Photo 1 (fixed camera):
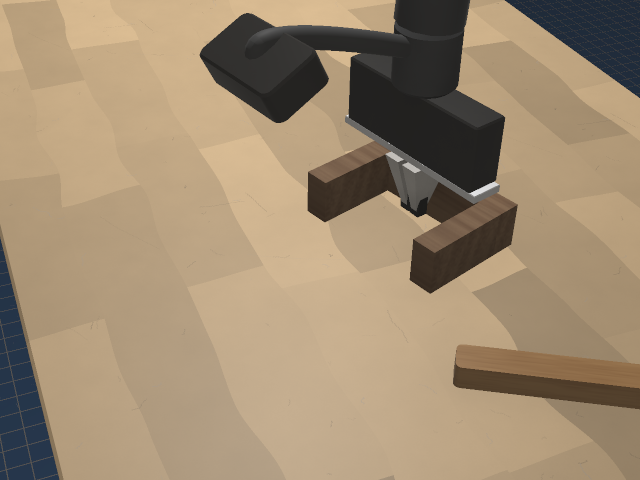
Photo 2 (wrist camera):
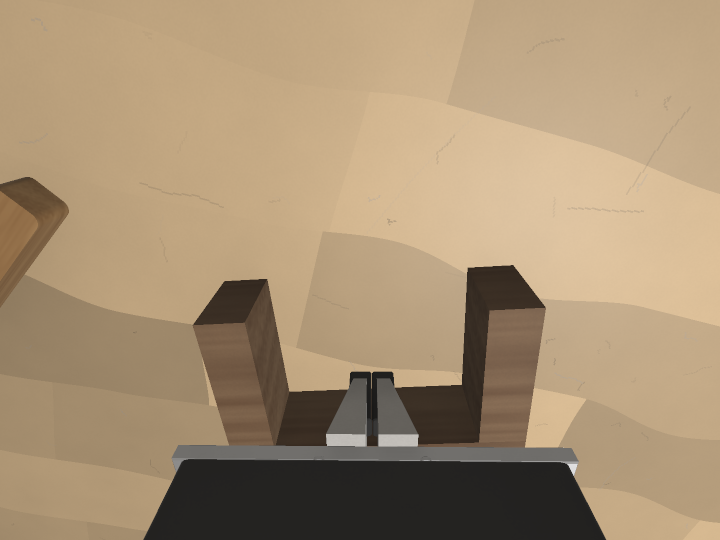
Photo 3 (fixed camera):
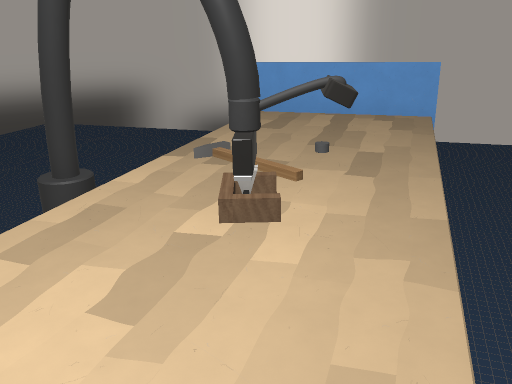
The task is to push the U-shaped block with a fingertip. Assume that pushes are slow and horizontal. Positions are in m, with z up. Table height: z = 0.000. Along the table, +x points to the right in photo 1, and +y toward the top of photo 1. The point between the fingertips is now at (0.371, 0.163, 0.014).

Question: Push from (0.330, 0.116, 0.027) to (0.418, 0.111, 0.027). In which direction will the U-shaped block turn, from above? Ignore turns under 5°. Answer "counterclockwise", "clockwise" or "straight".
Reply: counterclockwise
